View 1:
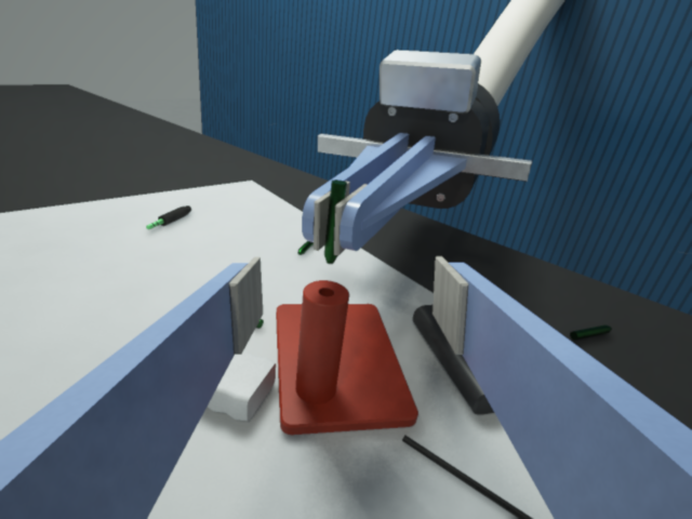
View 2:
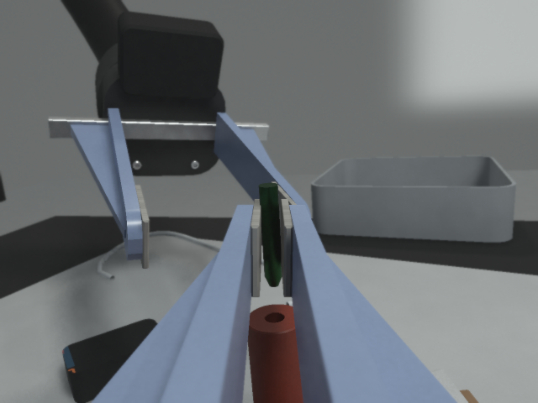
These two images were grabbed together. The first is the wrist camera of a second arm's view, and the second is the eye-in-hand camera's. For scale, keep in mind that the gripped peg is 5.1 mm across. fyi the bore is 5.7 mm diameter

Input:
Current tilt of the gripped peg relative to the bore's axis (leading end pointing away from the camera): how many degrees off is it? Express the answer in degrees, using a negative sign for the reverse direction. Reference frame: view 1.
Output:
-3

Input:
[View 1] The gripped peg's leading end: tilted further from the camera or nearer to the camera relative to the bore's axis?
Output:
Nearer

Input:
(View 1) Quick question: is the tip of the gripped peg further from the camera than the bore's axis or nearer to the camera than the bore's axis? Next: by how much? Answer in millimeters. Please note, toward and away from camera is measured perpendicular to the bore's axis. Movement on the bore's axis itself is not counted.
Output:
Further, 1.9 mm
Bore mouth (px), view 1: x=326, y=291
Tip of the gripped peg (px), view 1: x=330, y=262
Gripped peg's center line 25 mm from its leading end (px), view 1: x=337, y=194
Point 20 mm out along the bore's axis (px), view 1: x=331, y=242
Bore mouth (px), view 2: x=274, y=317
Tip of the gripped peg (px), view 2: x=274, y=285
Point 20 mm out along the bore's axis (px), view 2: x=269, y=253
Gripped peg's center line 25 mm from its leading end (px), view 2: x=269, y=199
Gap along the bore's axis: 11.1 mm
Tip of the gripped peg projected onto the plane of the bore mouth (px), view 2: x=276, y=320
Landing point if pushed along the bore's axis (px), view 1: x=327, y=289

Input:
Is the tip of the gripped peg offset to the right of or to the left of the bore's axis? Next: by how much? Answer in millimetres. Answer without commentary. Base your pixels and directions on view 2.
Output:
Right, 0.5 mm

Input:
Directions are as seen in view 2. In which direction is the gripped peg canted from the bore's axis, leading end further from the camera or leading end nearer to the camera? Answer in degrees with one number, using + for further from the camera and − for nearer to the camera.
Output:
3

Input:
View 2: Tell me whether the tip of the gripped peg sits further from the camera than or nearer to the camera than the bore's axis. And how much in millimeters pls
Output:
Nearer, 1.8 mm
